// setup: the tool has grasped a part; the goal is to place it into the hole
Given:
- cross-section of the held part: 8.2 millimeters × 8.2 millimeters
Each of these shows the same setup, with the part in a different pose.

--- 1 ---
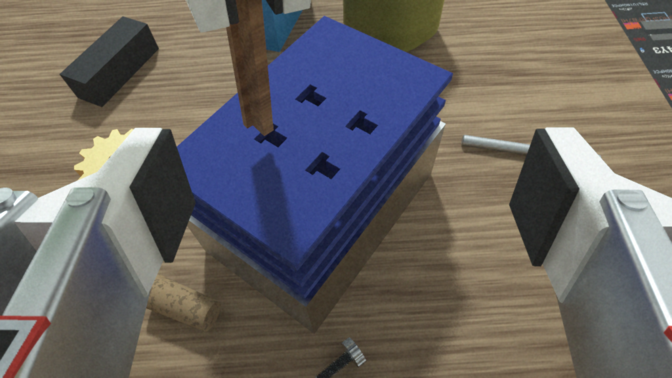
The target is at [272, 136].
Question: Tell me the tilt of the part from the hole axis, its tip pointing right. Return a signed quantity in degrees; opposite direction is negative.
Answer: -5

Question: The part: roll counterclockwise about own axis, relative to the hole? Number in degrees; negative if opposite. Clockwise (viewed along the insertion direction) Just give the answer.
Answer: -10

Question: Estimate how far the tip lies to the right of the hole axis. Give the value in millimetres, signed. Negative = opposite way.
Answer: -2.9
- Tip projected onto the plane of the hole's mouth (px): [265, 144]
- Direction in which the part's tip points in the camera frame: [-0.06, 0.54, 0.84]

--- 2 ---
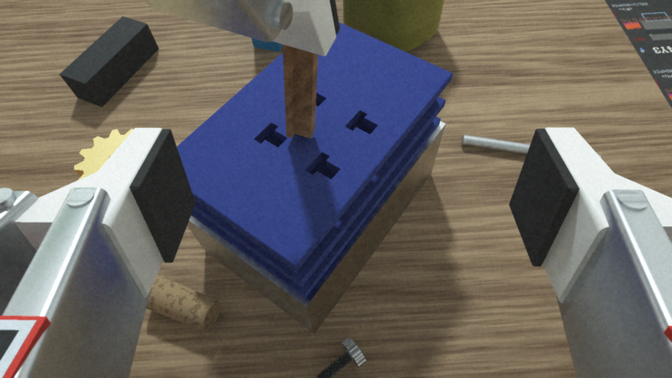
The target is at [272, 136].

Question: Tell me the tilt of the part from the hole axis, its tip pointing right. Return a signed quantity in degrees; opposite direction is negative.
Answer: -6

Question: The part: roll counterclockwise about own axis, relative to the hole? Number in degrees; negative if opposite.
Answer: 17

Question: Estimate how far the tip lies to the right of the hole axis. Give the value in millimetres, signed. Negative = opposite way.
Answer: 10.4
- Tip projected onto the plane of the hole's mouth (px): [302, 135]
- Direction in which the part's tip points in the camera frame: [-0.07, 0.54, 0.84]

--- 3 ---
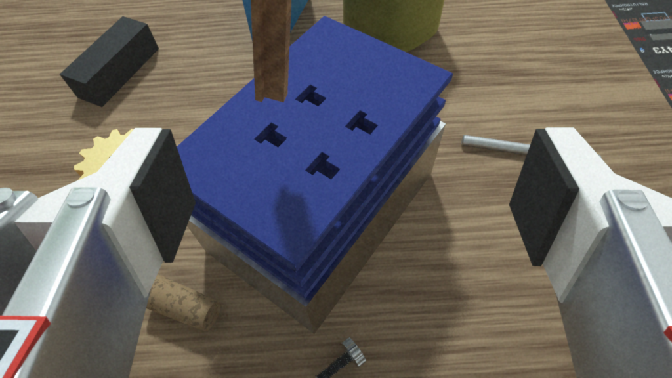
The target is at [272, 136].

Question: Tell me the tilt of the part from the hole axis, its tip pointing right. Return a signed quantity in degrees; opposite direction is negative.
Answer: -9

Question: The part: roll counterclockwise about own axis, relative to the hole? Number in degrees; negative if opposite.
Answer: 22

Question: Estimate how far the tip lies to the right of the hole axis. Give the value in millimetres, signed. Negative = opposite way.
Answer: 3.1
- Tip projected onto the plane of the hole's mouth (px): [282, 142]
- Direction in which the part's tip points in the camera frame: [-0.12, 0.54, 0.83]
